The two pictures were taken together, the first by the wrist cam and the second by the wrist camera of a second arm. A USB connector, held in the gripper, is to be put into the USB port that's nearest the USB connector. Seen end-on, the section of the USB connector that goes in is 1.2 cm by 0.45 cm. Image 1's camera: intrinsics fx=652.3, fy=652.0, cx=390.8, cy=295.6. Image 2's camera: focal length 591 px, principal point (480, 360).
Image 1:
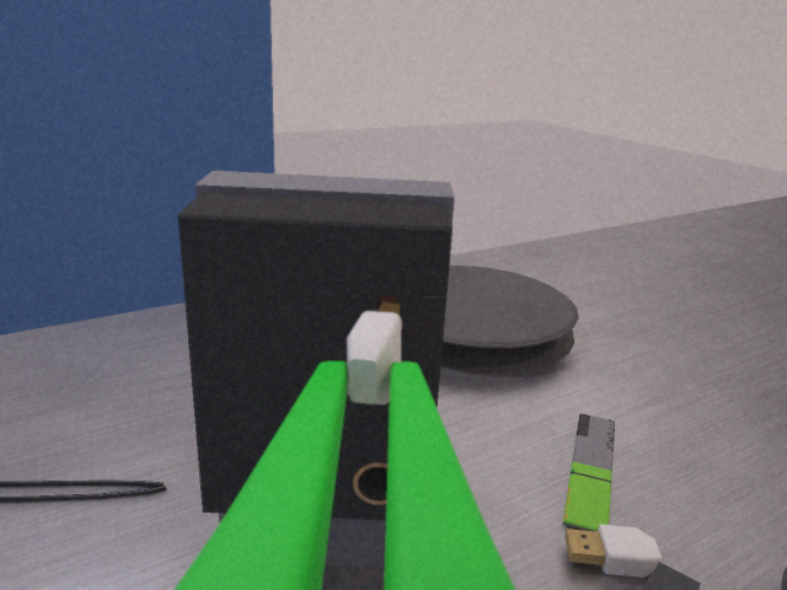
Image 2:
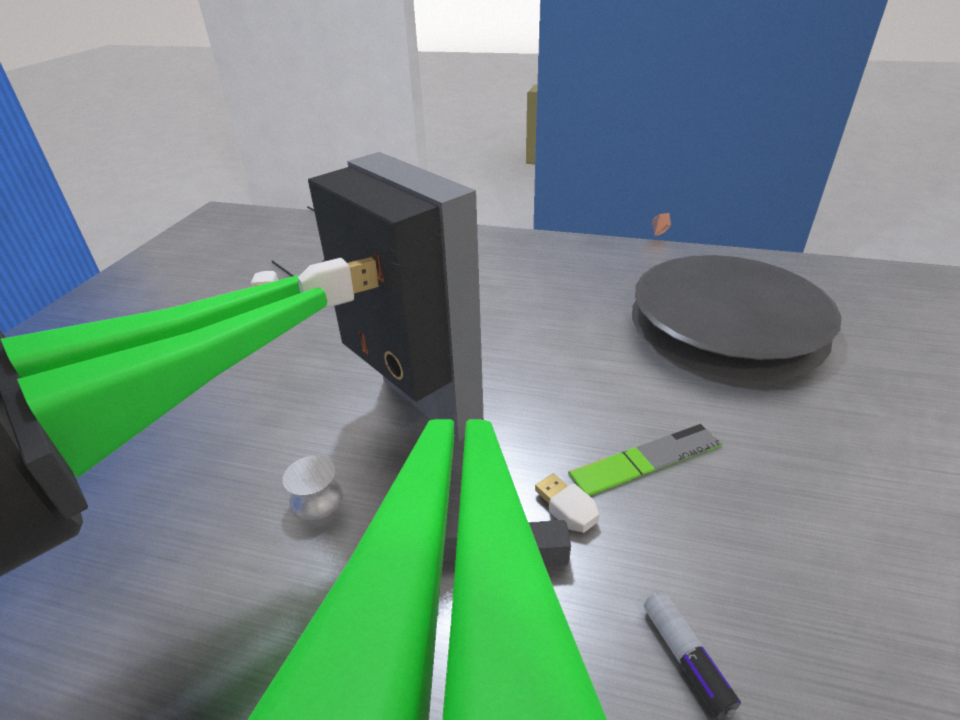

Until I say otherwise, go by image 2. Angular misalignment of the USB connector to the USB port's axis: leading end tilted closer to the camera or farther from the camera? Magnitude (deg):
7° closer
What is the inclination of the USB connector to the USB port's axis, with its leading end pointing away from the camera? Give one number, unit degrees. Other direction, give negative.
-7
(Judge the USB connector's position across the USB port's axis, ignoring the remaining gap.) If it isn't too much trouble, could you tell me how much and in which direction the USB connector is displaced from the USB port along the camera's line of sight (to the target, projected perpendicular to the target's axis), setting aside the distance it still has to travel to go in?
1 mm toward the camera
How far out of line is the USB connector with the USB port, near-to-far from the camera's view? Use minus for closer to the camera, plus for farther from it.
-1 mm
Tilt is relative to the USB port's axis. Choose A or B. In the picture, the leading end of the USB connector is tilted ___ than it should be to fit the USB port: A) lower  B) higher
A
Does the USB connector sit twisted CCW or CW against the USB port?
It sits twisted 3° CCW.
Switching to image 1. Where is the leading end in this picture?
(390, 325)
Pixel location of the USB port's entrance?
(386, 318)
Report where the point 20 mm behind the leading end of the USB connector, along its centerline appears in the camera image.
(374, 358)
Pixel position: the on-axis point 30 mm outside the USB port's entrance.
(384, 378)
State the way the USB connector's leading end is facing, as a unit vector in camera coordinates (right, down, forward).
[0.18, -0.33, 0.93]
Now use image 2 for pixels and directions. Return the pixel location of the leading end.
(375, 272)
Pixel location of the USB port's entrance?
(379, 267)
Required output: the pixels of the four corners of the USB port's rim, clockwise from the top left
(373, 252), (380, 256), (384, 282), (377, 278)
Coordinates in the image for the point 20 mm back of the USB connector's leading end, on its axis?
(329, 283)
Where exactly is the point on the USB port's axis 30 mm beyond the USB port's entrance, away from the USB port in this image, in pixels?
(315, 293)
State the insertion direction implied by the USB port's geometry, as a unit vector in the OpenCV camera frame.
[0.74, -0.42, 0.52]
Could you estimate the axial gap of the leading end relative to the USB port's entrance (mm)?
3
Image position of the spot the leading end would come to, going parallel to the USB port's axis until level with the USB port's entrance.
(380, 269)
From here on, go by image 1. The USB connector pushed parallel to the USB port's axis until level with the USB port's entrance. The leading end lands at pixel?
(390, 320)
